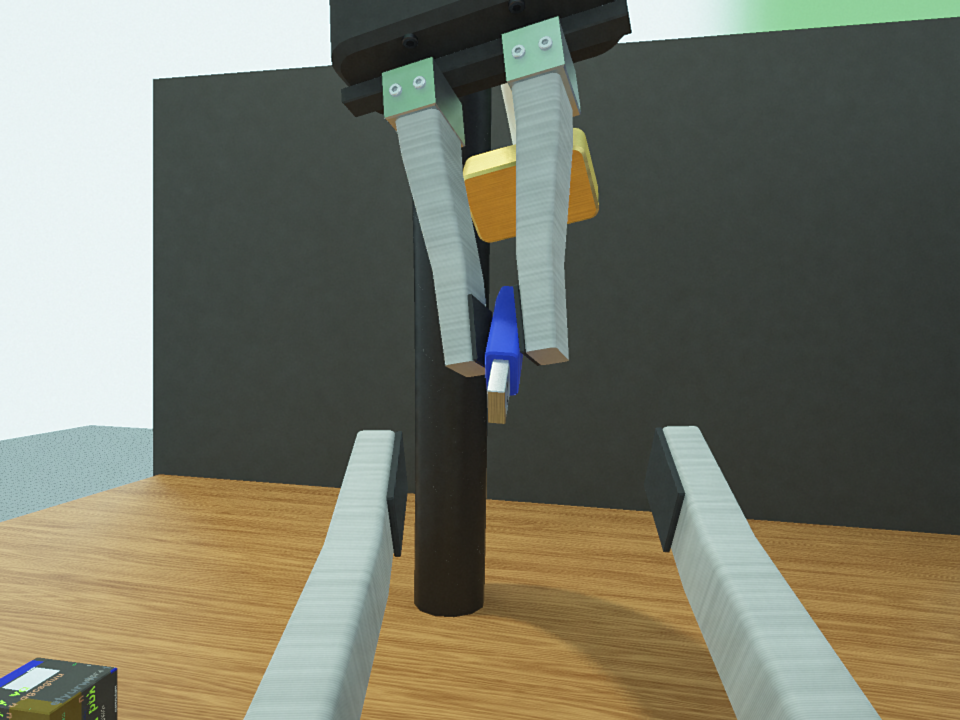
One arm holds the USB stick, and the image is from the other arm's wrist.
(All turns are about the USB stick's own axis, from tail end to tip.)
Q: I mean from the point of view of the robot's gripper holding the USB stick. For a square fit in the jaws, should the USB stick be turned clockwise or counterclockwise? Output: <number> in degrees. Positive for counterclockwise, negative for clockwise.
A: -17
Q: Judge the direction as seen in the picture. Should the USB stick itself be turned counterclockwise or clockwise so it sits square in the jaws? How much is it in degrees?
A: counterclockwise, 17°
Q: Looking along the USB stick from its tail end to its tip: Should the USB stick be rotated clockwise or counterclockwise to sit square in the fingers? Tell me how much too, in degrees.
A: clockwise, 17°
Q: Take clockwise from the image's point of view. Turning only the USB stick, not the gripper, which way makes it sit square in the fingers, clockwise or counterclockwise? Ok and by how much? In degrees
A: counterclockwise, 17°
